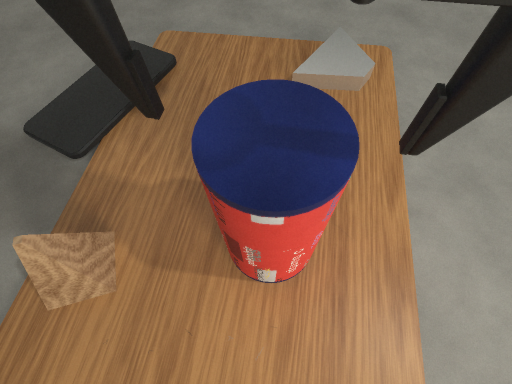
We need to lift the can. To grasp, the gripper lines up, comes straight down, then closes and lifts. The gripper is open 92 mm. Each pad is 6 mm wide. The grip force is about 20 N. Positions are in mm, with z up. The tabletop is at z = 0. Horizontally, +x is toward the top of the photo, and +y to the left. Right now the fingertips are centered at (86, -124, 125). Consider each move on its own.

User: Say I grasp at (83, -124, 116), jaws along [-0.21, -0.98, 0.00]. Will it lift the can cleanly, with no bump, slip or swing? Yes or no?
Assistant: Yes

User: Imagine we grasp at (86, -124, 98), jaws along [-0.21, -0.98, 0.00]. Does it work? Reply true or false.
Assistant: true

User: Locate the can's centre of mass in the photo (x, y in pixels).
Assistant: (271, 204)

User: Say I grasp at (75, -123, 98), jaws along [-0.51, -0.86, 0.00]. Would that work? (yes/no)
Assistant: yes

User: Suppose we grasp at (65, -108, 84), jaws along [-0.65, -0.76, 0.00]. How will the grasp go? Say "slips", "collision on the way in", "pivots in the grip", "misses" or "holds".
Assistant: slips

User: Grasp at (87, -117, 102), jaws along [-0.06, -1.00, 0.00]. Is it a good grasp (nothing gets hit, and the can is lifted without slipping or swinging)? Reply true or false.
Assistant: true

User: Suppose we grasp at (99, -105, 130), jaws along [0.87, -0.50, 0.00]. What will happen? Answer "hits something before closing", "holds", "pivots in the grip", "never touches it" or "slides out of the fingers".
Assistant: never touches it

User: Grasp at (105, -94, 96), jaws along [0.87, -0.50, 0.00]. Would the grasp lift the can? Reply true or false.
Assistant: false
